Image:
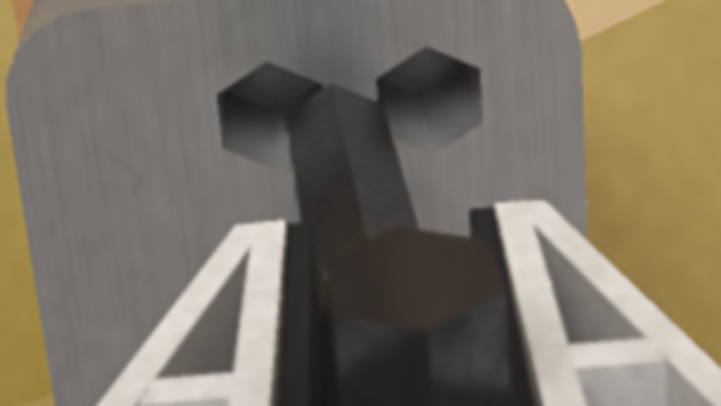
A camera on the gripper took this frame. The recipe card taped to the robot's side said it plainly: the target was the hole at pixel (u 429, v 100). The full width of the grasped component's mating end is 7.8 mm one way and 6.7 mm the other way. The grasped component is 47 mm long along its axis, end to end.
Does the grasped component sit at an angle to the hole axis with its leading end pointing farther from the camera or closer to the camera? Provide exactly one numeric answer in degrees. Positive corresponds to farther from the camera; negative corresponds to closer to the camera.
0.8

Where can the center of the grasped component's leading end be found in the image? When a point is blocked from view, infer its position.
[335, 131]

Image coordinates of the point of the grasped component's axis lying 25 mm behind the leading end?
[380, 338]

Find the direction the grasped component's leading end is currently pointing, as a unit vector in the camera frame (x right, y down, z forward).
[-0.14, -0.29, 0.95]

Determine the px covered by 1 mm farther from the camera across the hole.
12.6

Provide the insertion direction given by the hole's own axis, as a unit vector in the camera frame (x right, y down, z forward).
[-0.09, -0.32, 0.94]

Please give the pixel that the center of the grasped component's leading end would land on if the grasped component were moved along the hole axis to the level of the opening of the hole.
[333, 114]

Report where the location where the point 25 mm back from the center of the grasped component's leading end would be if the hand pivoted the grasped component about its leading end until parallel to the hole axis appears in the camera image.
[357, 349]
